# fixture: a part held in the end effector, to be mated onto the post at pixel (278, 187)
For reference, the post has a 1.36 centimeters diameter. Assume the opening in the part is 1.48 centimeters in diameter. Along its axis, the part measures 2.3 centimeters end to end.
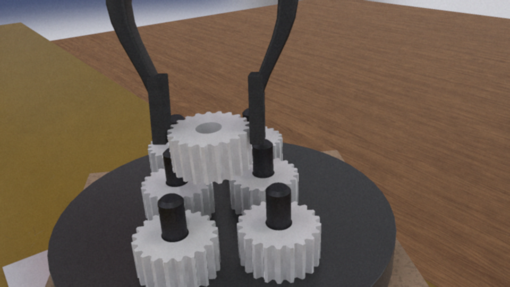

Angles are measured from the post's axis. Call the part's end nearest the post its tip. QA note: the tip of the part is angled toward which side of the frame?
Right

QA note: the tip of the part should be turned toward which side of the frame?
Left

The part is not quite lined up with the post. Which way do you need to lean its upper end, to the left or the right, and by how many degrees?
To the right, 2°

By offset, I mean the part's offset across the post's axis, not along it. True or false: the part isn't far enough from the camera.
False

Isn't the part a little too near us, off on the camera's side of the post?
No

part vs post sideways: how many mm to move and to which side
35.1 mm, right

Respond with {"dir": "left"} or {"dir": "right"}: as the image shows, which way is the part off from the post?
{"dir": "left"}
